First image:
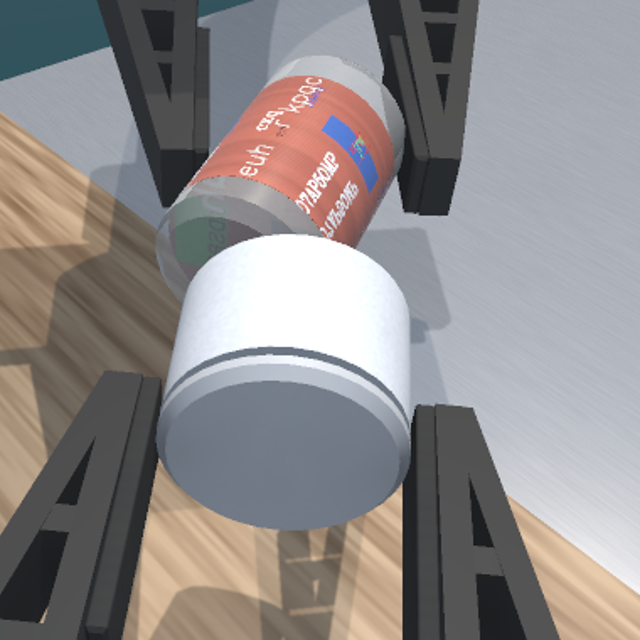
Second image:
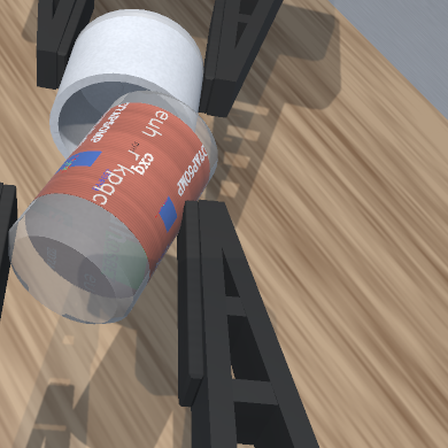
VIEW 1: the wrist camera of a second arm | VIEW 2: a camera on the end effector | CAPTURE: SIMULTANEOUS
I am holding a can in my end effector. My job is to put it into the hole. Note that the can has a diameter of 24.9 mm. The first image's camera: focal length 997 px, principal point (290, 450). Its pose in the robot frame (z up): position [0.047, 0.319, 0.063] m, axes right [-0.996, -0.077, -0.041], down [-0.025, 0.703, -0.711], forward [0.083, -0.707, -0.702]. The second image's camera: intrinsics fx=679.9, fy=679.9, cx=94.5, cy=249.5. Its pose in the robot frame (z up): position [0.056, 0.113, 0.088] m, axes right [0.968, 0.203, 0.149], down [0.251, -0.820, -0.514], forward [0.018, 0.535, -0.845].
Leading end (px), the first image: (231, 282)
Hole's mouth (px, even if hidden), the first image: (295, 326)
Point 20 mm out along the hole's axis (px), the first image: (305, 234)
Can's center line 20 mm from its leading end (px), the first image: (286, 200)
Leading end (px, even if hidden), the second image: (163, 138)
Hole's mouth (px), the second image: (120, 134)
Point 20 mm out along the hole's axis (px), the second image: (103, 202)
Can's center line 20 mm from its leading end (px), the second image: (119, 200)
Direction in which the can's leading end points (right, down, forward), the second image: [0.47, -0.67, 0.57]
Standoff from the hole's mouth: 0.32 cm
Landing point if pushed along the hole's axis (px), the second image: (165, 127)
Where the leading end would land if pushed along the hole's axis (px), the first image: (229, 298)
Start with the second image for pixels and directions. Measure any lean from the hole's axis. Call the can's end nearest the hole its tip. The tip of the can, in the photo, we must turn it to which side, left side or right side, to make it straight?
left
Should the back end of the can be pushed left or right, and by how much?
Right, 17°
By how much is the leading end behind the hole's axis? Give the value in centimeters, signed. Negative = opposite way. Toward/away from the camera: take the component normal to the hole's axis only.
-0.43
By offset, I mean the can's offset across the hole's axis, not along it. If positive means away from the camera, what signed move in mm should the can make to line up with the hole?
+4.3 mm
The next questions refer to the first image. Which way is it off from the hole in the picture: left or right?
Left
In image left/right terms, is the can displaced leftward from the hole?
Yes
